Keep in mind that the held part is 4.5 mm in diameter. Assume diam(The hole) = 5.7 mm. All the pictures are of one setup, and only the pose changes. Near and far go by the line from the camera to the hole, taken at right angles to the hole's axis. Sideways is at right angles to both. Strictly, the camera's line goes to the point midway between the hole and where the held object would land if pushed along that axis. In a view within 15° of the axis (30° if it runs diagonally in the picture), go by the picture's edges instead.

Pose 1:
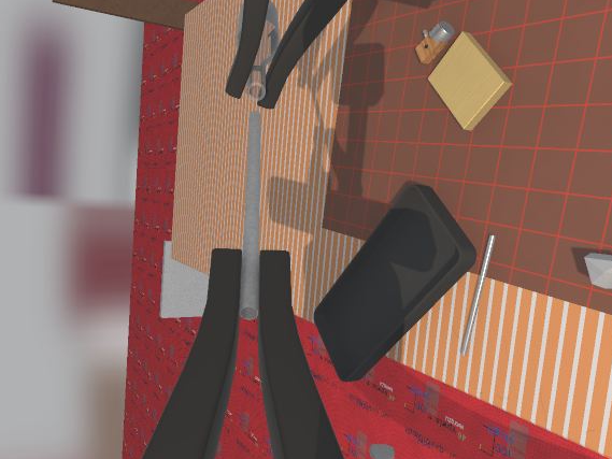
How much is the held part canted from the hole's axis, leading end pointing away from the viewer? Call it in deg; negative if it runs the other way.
0
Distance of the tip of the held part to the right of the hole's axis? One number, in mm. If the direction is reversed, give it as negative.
0.0
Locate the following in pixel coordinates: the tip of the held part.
[255, 115]

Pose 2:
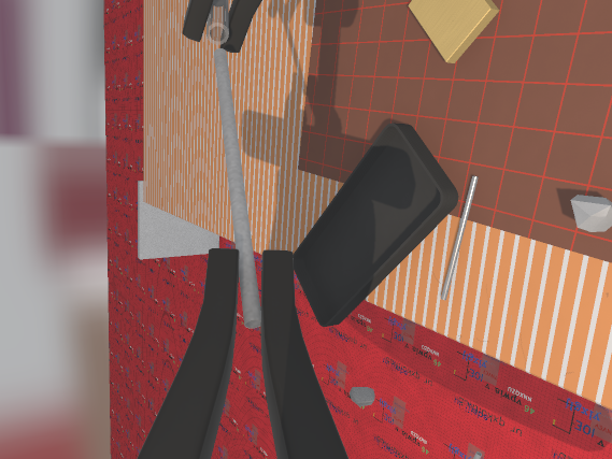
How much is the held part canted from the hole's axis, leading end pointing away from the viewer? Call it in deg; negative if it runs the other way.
-9
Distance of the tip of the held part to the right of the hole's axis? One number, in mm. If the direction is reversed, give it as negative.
+1.0
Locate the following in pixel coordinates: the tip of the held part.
[220, 53]

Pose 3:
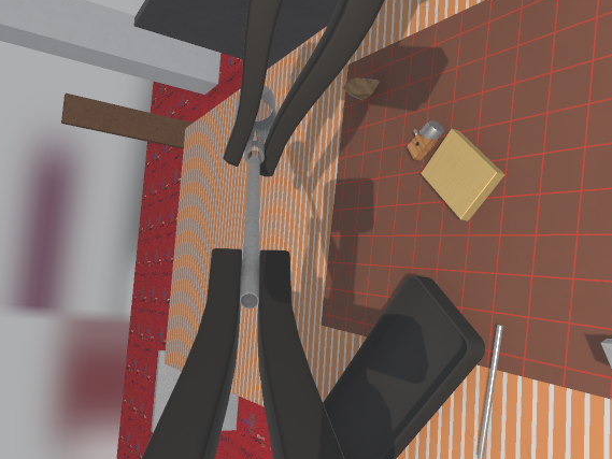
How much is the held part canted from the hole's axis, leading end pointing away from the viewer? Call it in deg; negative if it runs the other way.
0
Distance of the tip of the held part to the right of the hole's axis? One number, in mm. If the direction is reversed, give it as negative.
0.0
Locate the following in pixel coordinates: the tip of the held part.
[254, 161]

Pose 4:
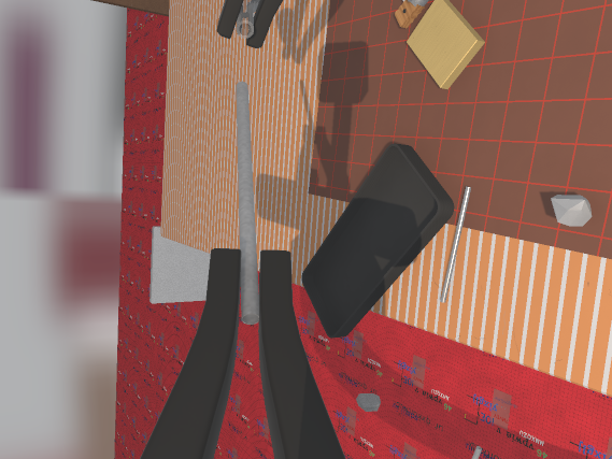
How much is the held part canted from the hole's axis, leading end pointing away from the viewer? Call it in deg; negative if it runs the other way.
-7
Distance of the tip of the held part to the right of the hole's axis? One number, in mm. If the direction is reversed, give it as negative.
-1.2
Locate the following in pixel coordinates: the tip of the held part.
[242, 86]

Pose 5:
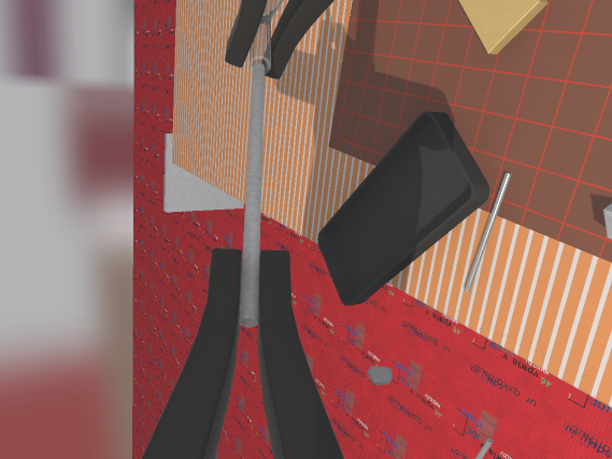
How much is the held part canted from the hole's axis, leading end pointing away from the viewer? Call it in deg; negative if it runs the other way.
0
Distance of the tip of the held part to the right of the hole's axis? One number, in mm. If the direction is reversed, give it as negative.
-0.4
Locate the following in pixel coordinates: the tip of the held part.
[258, 68]

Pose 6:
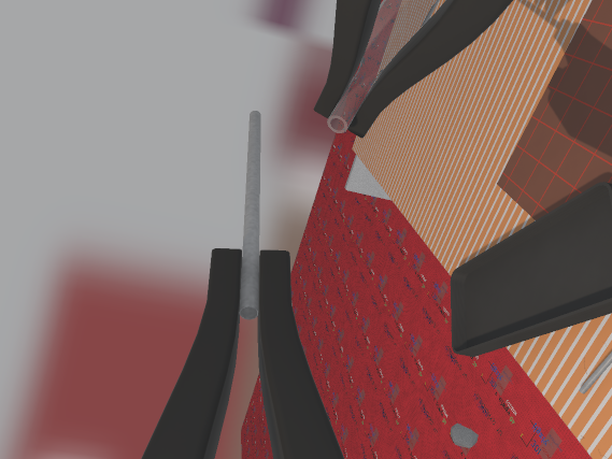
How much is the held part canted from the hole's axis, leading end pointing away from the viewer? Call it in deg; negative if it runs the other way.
+26
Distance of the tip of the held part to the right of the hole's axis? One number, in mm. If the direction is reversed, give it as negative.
-28.2
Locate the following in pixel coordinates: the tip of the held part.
[255, 115]

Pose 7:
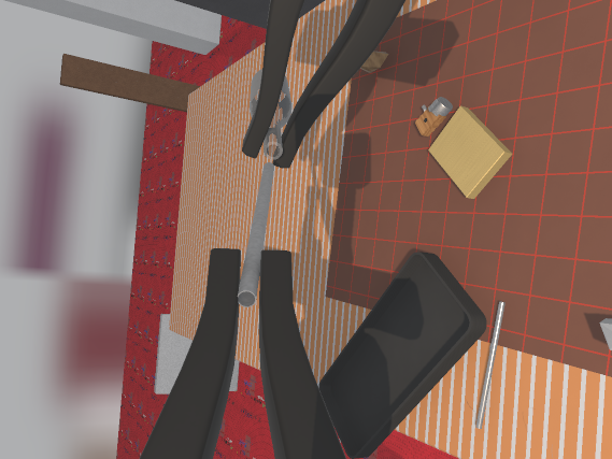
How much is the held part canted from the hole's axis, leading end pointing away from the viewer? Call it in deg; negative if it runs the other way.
+6
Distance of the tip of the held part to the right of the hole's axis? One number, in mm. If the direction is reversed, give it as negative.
-2.1
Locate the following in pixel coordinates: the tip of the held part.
[268, 167]

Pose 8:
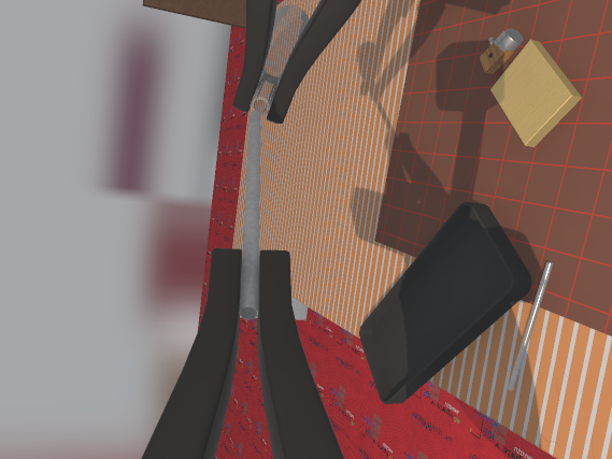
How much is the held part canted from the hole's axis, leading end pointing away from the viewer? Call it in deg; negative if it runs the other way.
+3
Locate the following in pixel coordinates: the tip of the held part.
[255, 115]
